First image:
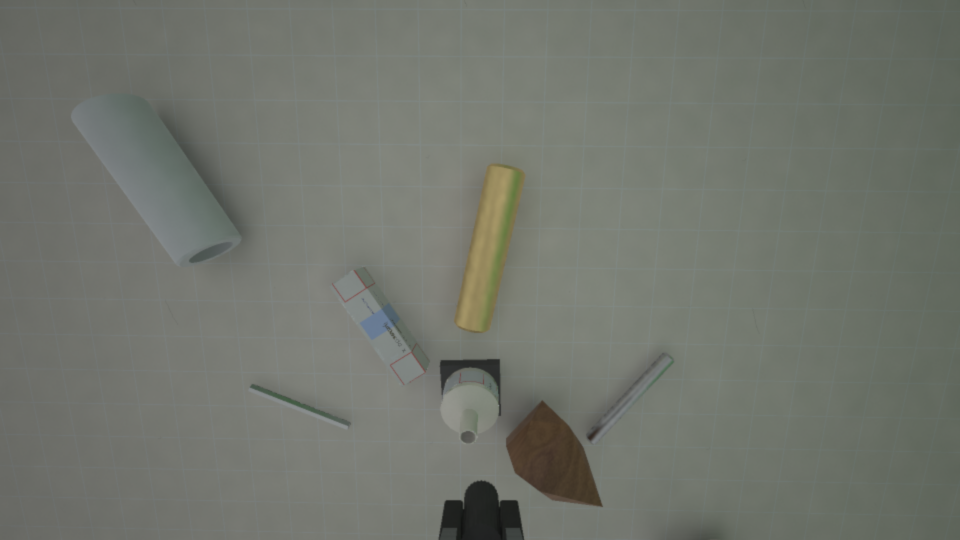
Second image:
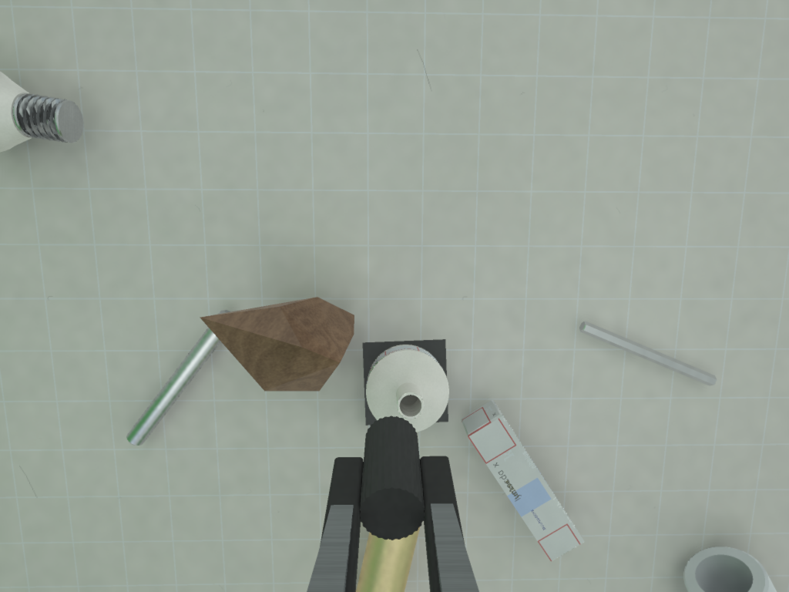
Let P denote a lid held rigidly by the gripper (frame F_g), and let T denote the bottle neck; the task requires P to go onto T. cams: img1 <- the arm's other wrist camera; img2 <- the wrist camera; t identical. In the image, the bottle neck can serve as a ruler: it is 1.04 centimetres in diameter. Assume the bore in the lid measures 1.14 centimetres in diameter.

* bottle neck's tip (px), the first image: [468, 437]
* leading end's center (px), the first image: [481, 497]
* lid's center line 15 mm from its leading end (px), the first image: [481, 518]
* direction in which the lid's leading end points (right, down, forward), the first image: [0.00, 0.00, 1.00]
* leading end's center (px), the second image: [391, 438]
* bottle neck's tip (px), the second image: [410, 405]
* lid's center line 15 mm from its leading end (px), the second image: [391, 472]
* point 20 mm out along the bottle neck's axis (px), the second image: [413, 420]
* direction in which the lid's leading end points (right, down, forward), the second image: [-0.01, -0.32, 0.95]
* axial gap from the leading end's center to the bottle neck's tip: 38.7 mm
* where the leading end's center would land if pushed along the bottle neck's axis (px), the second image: [390, 405]
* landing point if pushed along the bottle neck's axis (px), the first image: [482, 437]
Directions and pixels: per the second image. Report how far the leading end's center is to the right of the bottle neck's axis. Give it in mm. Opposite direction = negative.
-7.9
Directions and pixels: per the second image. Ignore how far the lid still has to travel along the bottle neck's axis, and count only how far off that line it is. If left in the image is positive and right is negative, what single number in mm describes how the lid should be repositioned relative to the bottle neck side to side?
-7.9 mm
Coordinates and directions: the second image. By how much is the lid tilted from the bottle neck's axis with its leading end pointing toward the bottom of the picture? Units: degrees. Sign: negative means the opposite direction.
-17
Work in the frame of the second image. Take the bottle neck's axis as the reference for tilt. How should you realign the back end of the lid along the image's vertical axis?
Tilt it up
